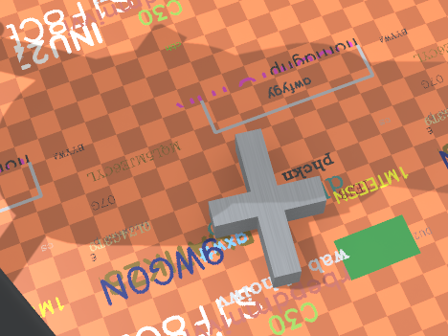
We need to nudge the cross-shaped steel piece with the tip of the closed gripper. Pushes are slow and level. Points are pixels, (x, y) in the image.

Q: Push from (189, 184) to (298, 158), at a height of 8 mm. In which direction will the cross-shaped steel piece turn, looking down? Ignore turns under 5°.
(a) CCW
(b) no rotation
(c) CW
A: c
